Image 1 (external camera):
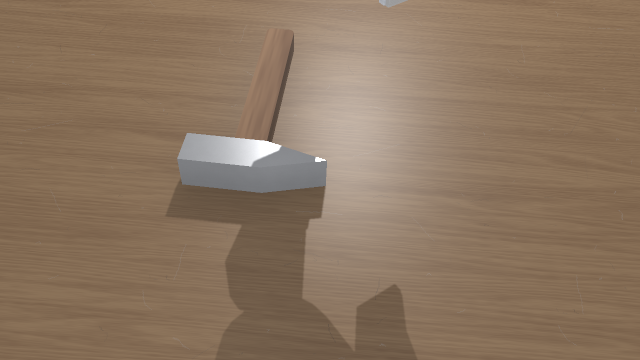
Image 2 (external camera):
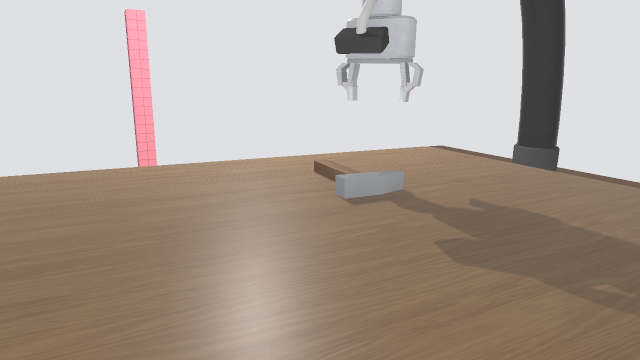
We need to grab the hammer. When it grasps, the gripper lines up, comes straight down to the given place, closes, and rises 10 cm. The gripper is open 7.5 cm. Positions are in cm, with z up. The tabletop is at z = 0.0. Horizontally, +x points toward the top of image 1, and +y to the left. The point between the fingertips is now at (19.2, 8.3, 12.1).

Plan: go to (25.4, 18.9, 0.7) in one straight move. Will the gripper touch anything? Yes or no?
Yes
